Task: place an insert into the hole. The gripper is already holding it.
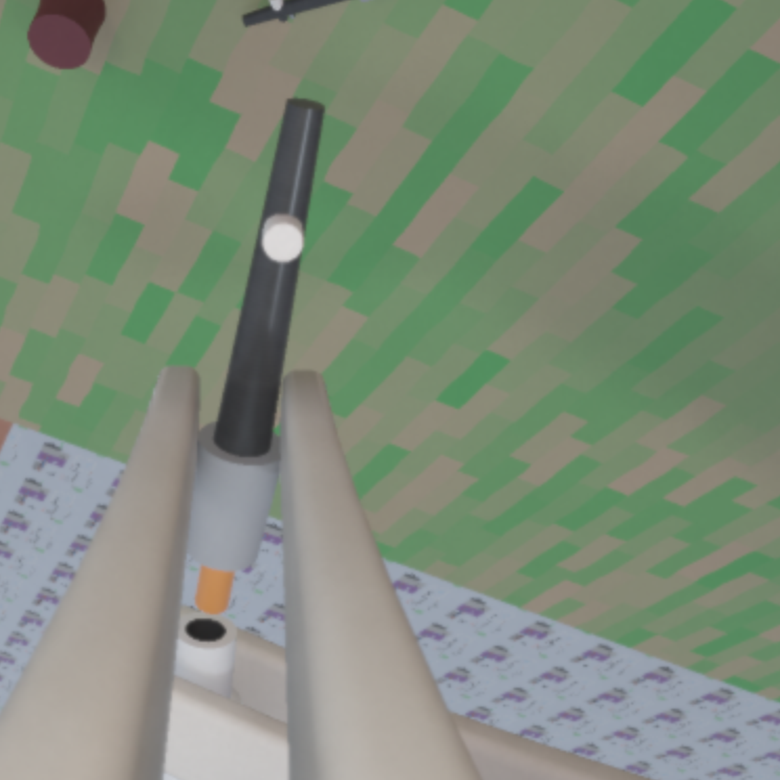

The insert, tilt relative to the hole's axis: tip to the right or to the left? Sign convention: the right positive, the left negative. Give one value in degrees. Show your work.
Tip at (211, 603)
50 mm back along its center line: (286, 205)
If it were straight, that would be at (248, 190)
The difference has a component of 39.2 px to the right
At about 10.03 px/mm, that's 39.2 / 10.03 = 3.9 mm
Its rear end leans asin(3.9 / 50) = 4° that way, so its tip points to the left
Answer: -4
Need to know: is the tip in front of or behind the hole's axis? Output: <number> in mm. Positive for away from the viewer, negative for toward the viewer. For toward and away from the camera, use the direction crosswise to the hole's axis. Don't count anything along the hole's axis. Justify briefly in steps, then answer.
Tip at (211, 603), hole at (205, 629)
Gap along the axis ≈ 2.8 mm
Pushed straight in, it lands at (209, 623)
Its miss has a component of 7.1 px away from the viewer
Scale that way ≈ 4.76 px/mm
Offset = 7.1 / 4.76 = 1.5 mm
Answer: 1.5
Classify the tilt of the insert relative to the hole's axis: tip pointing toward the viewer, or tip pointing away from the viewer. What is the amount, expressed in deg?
Away, 4 degrees
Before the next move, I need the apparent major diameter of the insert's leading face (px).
34 px
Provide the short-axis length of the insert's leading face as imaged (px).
21 px
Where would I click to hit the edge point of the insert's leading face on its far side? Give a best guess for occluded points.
(212, 593)
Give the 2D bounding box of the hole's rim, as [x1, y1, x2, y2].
[186, 618, 225, 641]
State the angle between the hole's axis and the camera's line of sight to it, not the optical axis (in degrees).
55 degrees
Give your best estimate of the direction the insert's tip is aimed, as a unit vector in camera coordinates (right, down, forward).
[-0.14, 0.85, 0.51]
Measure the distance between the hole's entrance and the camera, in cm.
14.3 cm
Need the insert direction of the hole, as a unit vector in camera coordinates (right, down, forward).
[-0.07, 0.89, 0.45]
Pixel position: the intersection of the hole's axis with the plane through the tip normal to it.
(207, 610)
